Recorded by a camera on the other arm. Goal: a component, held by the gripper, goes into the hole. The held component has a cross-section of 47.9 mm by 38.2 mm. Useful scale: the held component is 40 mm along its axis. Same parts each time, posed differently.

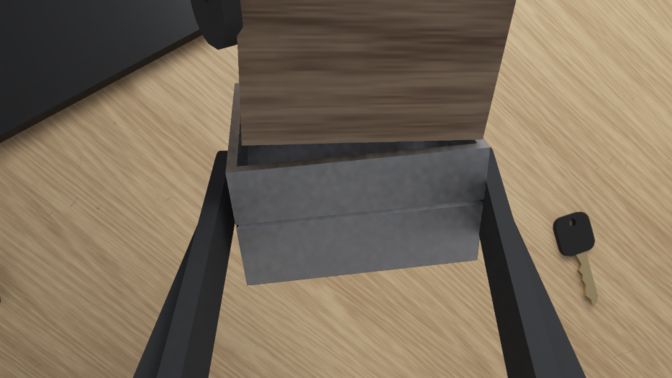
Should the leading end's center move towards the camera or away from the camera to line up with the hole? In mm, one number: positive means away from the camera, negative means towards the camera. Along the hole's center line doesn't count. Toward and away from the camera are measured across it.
+2.3
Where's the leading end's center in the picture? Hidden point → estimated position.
(350, 97)

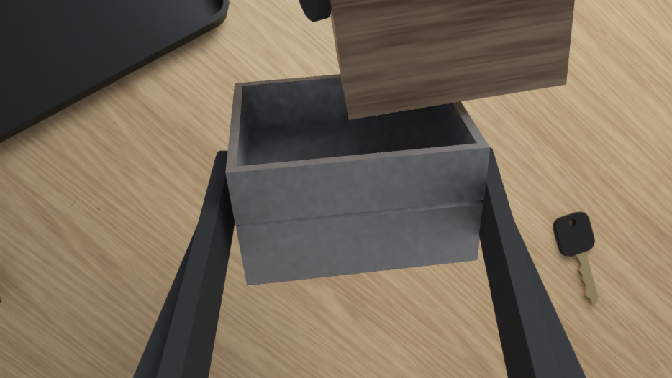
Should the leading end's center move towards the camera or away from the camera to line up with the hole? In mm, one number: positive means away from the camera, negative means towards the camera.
-16.1
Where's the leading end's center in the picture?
(438, 66)

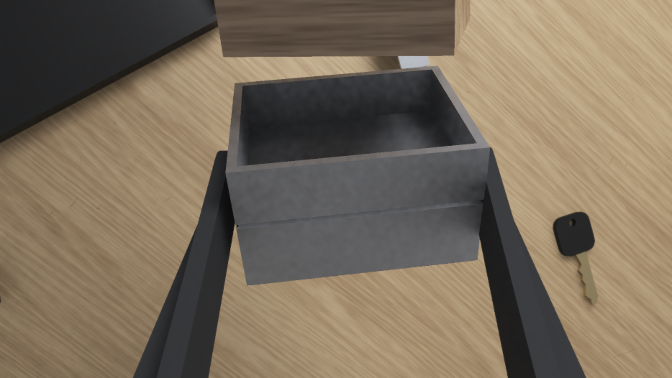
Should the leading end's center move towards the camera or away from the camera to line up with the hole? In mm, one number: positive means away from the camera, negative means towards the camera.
-8.9
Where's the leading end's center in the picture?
(355, 36)

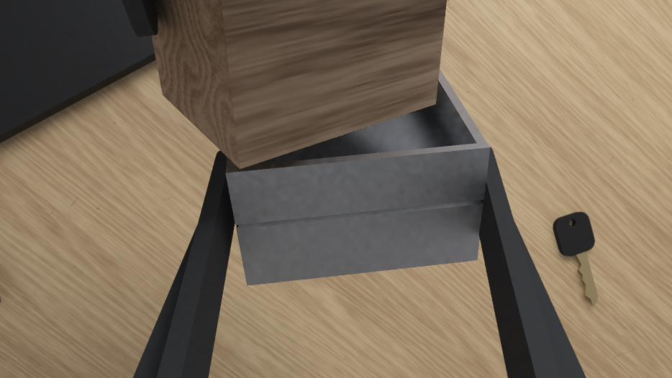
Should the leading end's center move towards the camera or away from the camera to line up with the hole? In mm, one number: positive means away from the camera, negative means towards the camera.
+0.7
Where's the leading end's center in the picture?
(297, 100)

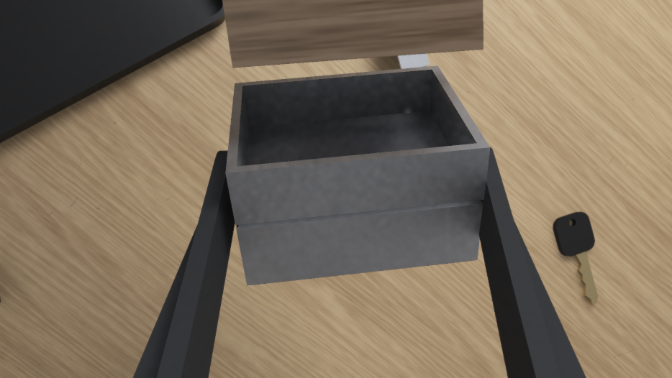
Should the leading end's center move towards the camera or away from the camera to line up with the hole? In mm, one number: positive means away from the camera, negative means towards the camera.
-2.5
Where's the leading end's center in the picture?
(366, 48)

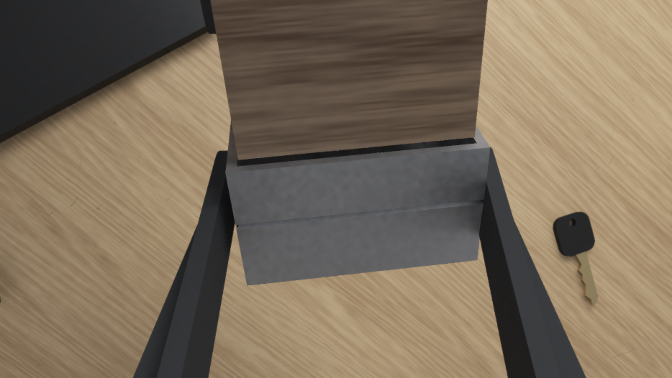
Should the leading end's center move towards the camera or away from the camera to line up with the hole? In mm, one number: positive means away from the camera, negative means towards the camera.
0.0
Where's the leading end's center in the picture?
(347, 107)

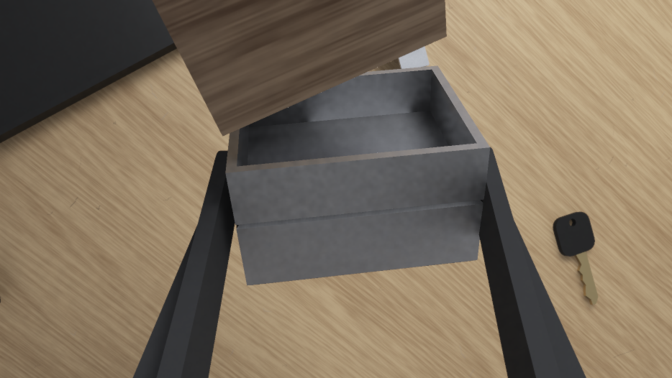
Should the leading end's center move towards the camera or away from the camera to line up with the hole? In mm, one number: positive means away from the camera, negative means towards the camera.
-1.4
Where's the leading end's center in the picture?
(302, 33)
